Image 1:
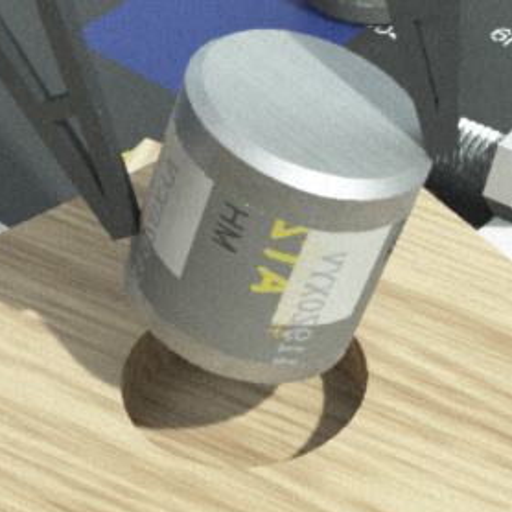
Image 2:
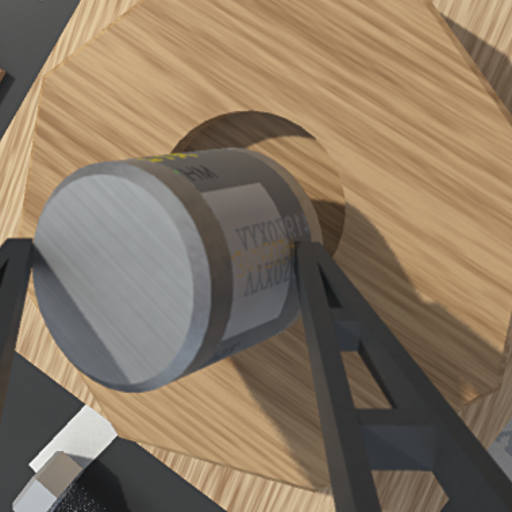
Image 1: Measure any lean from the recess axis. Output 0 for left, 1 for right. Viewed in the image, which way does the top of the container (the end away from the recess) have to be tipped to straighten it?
0
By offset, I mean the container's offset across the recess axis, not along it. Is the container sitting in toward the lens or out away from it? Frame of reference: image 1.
out
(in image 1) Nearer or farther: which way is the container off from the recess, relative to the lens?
Farther
